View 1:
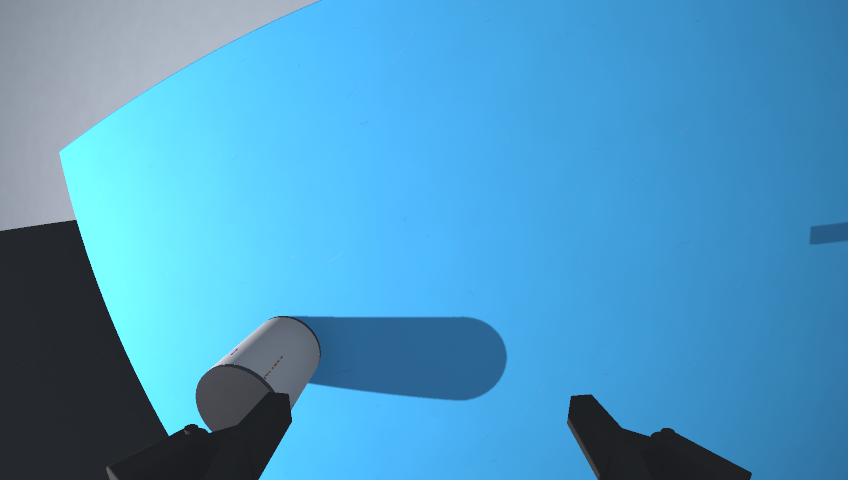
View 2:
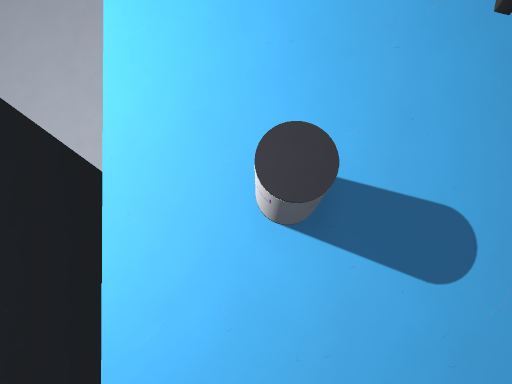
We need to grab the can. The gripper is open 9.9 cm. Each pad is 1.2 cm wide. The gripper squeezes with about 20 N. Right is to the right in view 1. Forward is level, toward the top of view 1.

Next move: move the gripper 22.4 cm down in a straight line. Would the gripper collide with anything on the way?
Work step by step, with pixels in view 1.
Path of the gripper's tip: (429, 415) to (430, 278)
Height above the table: 24.0 cm to 1.6 cm
Nothing is in the way.
Answer: No.
